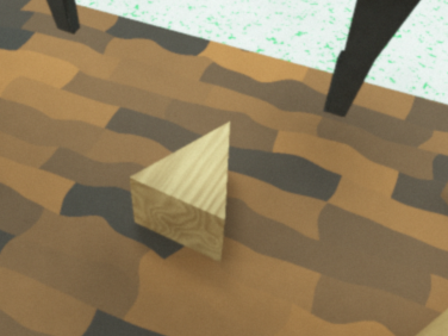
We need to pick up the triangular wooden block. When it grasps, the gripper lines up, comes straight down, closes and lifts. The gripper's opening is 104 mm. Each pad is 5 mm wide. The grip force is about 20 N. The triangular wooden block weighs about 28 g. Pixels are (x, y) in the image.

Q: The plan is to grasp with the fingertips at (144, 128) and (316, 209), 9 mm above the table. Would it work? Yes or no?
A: Yes
